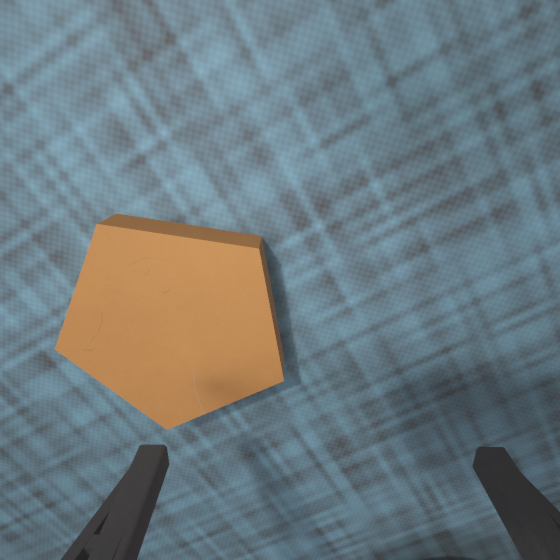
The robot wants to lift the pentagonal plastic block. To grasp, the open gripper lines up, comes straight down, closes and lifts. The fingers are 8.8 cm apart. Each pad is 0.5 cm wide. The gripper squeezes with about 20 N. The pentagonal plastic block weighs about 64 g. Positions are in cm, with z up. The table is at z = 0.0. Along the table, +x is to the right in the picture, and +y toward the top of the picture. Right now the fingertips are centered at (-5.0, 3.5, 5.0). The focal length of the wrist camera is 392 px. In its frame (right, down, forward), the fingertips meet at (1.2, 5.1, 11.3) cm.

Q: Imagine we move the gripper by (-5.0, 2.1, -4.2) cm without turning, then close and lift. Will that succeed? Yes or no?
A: Yes

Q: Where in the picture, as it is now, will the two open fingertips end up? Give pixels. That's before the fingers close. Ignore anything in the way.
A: (58, 320) and (296, 321)

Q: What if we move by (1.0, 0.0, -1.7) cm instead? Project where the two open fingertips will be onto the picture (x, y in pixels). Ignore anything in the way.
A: (213, 414) and (481, 415)

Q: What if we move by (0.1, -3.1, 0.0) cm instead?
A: (180, 528) and (458, 531)
